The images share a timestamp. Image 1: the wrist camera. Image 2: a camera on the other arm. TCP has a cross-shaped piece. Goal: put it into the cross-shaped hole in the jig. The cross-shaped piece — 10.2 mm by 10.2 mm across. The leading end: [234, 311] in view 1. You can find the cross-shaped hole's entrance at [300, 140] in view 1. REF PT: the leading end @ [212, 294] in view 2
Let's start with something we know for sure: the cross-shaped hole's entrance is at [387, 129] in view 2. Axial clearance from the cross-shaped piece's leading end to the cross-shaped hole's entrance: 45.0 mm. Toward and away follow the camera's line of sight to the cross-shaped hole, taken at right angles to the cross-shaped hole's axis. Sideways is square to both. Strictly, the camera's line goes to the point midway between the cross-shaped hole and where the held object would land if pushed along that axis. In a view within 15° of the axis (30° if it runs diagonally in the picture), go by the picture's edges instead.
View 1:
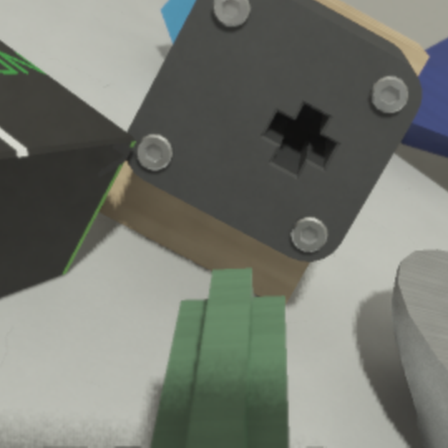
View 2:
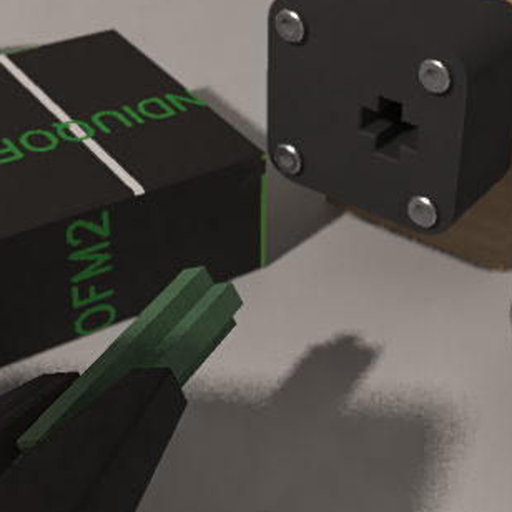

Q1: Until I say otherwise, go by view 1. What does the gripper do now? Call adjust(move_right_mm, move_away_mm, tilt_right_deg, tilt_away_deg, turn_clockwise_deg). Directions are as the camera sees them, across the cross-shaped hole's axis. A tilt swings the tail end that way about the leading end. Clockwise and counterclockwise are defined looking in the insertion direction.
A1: adjust(2.8, -6.5, -6, -4, 29)
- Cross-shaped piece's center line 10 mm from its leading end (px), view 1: [228, 378]
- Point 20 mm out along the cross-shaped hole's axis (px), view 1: [292, 179]
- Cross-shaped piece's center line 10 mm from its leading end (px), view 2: [174, 336]
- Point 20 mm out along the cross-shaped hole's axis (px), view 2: [319, 180]
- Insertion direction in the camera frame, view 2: [0.47, -0.43, 0.77]
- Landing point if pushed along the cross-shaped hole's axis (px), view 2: [380, 162]
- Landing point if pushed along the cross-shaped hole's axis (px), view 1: [273, 174]
